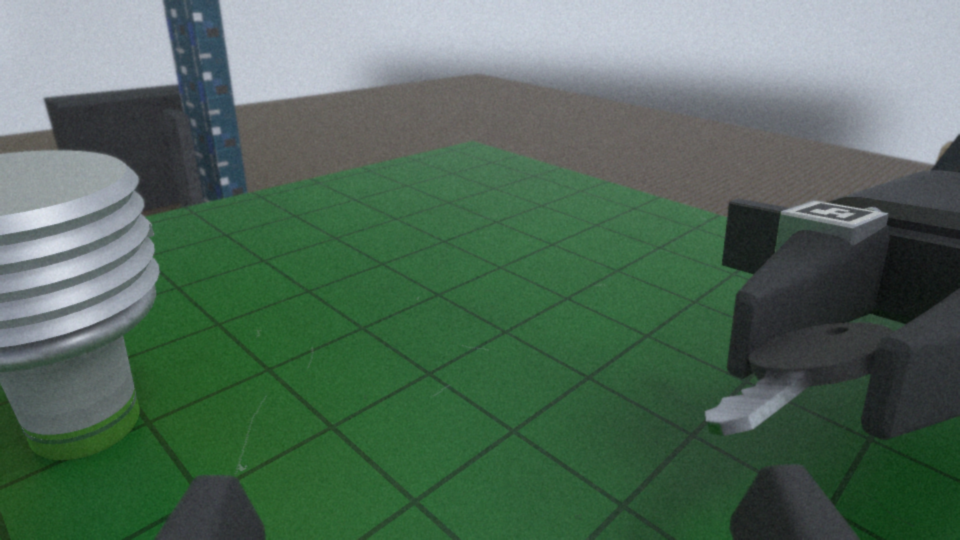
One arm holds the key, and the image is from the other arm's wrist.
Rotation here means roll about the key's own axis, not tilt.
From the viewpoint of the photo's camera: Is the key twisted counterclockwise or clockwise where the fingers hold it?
Counterclockwise
